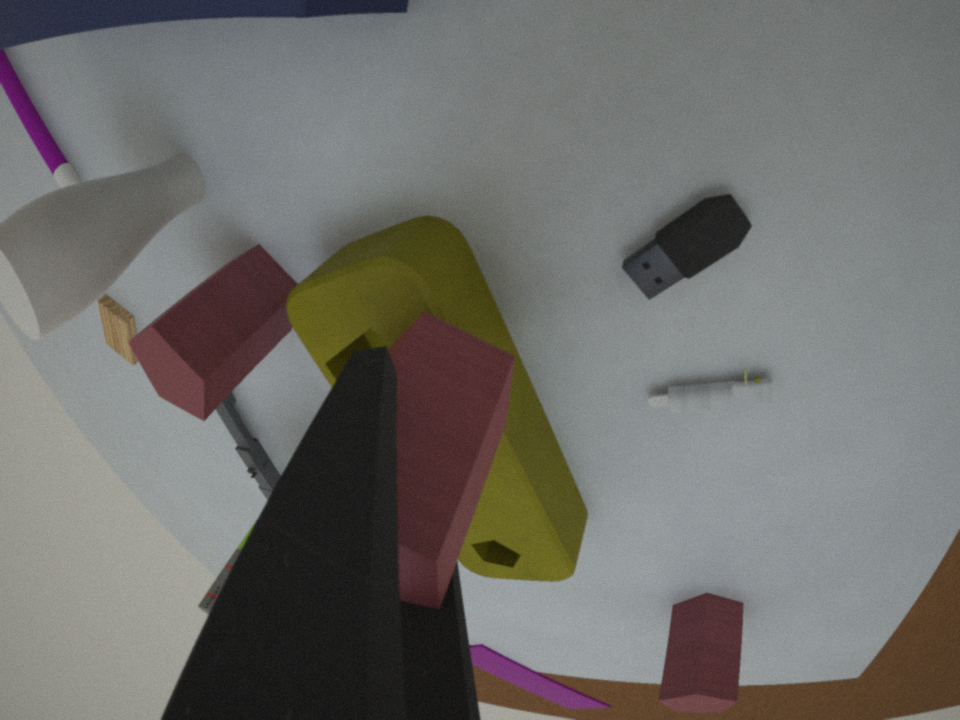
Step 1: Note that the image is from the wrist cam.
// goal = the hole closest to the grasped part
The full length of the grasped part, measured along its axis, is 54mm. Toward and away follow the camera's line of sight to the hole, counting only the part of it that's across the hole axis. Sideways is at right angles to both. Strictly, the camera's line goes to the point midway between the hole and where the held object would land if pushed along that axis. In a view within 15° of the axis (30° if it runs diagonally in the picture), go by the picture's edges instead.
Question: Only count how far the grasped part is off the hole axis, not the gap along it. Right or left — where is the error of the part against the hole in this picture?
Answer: Right

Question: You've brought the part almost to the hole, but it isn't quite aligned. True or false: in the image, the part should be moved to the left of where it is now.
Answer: True

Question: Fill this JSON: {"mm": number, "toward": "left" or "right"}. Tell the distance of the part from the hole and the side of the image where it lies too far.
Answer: {"mm": 12.4, "toward": "right"}

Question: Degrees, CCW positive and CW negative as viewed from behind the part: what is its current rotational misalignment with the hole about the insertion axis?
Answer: 8°

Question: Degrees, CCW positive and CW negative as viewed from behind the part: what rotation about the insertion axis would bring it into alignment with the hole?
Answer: -8°

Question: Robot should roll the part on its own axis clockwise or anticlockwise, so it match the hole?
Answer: clockwise

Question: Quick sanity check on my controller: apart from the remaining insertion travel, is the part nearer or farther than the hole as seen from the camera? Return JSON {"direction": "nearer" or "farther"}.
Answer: {"direction": "nearer"}

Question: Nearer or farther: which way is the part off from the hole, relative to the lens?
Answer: Nearer

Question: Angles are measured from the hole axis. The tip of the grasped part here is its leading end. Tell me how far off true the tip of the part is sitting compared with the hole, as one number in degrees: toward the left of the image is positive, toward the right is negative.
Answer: 3°

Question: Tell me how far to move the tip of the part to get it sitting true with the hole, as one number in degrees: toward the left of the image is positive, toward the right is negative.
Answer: -3°

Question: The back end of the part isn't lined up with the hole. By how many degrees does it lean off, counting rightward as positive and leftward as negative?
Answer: +3°
